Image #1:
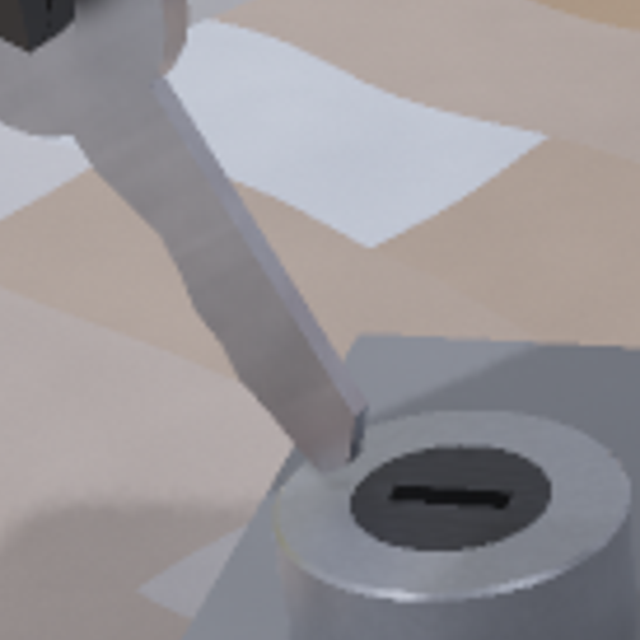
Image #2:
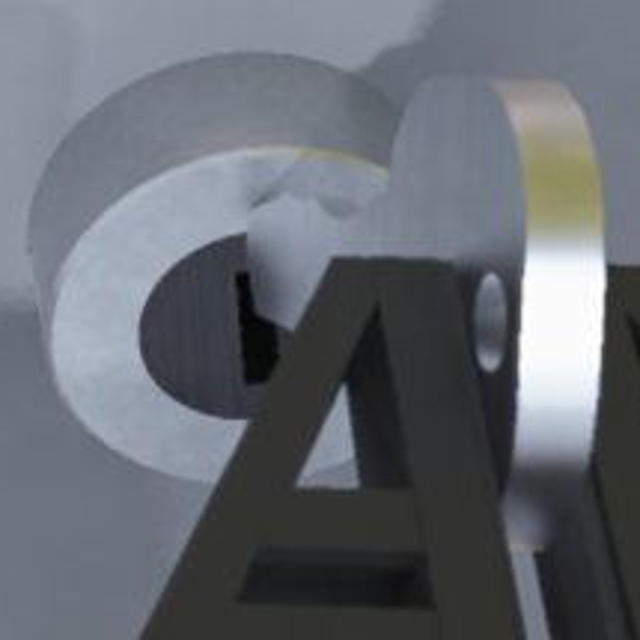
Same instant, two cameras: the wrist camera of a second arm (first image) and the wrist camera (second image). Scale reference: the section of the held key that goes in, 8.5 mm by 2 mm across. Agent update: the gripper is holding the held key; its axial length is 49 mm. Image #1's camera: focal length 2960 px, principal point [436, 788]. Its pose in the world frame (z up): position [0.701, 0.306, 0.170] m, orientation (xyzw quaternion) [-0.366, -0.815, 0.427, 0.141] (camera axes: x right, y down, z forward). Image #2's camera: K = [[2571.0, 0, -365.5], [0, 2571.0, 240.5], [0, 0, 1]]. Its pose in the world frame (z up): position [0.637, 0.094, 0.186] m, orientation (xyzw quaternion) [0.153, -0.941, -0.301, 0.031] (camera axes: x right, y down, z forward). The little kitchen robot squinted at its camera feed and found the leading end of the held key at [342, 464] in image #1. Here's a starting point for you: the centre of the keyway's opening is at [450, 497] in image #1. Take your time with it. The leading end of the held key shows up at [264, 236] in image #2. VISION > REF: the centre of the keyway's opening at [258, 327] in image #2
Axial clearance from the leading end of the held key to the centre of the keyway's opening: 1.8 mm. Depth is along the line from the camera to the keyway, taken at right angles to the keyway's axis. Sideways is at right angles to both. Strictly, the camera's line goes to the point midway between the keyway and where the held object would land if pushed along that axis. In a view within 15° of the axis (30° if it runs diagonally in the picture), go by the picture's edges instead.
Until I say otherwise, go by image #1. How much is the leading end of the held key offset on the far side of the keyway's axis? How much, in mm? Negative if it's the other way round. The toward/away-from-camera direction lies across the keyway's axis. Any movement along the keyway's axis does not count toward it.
3.1

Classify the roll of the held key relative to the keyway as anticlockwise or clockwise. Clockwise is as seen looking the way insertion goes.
clockwise

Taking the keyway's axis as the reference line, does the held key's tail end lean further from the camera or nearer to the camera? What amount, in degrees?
18° further

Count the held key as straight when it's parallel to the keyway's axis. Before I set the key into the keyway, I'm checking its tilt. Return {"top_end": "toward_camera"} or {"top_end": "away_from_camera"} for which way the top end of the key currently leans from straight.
{"top_end": "away_from_camera"}

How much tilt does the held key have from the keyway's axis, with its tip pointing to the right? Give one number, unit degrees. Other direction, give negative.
25

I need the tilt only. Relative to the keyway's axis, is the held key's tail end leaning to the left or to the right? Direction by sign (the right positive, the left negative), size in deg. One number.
-25
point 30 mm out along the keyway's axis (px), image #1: [413, 104]
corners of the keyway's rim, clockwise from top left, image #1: [395, 485], [513, 492], [506, 509], [387, 501]
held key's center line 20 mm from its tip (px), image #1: [192, 225]
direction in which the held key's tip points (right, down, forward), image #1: [0.52, 0.80, 0.30]
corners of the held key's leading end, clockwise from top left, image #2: [248, 213], [282, 214], [280, 258], [246, 257]
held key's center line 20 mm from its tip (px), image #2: [357, 267]
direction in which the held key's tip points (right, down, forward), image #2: [0.01, -0.08, 1.00]
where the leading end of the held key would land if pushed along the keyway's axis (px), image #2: [259, 218]
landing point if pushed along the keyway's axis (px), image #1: [344, 486]
